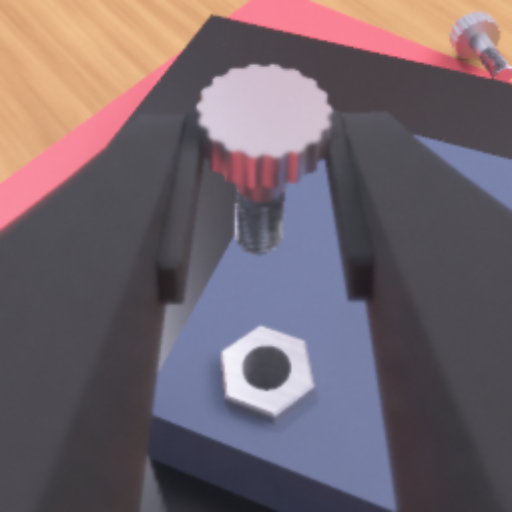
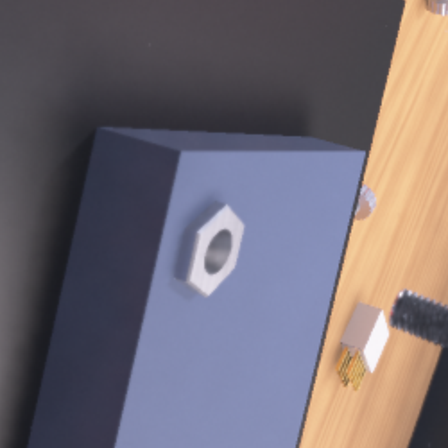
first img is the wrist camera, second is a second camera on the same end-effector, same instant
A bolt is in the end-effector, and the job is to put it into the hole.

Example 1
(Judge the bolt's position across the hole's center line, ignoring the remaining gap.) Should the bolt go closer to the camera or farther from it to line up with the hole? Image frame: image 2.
Farther
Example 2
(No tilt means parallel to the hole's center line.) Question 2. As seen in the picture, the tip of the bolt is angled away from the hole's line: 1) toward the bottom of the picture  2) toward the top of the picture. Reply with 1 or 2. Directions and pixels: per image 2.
2
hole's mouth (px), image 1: (266, 367)
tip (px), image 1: (258, 236)
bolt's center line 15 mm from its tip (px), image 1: (262, 152)
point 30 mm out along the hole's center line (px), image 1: (264, 234)
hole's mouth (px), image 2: (218, 251)
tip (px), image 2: (396, 307)
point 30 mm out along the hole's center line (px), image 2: (396, 310)
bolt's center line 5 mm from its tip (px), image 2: (428, 319)
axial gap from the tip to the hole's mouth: 30.1 mm
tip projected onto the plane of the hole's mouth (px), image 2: (217, 248)
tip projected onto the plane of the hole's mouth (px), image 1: (260, 369)
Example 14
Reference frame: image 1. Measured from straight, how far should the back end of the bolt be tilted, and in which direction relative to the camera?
2°, away from the camera
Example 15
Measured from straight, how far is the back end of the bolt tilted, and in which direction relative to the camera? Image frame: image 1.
2°, toward the camera
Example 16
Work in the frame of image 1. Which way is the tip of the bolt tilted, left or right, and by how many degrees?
Left, 2 degrees
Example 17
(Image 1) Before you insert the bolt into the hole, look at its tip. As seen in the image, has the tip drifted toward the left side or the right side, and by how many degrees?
The left side, 2 degrees
